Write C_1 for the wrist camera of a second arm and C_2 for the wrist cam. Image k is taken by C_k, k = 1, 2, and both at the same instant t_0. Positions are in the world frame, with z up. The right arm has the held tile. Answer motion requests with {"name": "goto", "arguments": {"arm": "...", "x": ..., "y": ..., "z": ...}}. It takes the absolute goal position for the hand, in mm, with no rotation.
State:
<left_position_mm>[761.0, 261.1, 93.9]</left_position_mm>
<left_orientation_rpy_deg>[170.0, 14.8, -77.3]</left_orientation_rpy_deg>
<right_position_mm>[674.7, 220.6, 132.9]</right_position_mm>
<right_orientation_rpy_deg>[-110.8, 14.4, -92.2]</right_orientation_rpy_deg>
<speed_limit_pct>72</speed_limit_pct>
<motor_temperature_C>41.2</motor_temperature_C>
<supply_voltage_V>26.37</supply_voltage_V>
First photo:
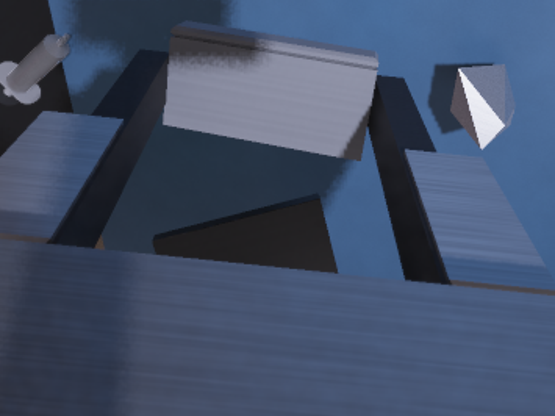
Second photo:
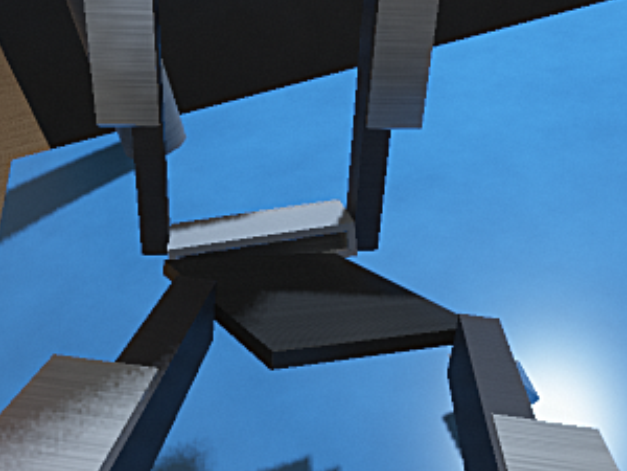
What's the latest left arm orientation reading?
[170.0, 14.8, -77.3]
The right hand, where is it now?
[674.7, 220.6, 132.9]
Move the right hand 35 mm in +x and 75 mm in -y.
{"name": "goto", "arguments": {"arm": "right", "x": 709.7, "y": 145.6, "z": 132.9}}
